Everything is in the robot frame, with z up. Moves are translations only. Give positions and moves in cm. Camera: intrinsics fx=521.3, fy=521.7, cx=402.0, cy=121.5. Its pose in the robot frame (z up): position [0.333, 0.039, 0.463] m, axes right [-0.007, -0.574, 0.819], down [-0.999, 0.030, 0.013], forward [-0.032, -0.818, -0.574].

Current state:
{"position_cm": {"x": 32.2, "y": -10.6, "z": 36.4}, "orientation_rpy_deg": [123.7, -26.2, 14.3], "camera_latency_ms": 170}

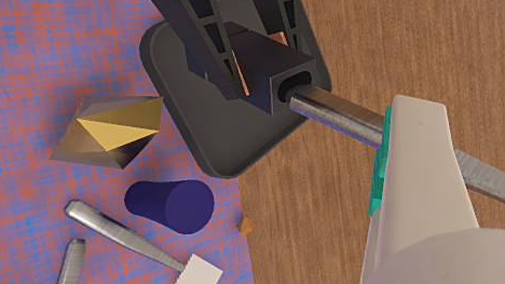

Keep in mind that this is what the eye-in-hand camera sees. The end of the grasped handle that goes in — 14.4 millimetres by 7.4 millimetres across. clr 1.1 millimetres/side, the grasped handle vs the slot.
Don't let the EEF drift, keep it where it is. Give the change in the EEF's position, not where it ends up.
{"x": 0.0, "y": 0.0, "z": 0.0}

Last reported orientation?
[123.7, -26.2, 14.3]

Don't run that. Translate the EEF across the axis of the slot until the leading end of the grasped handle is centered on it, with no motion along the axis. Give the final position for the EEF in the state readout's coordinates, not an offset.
{"x": 32.4, "y": -10.9, "z": 36.4}
